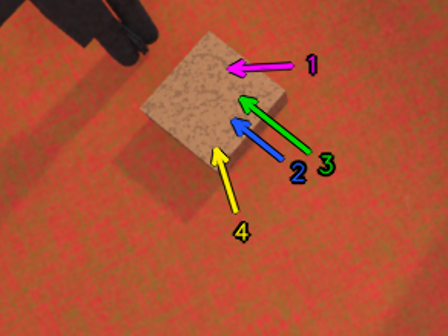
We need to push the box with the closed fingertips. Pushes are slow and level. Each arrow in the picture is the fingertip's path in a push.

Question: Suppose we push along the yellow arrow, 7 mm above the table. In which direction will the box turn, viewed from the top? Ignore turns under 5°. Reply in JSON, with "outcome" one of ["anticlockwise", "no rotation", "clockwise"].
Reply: {"outcome": "clockwise"}
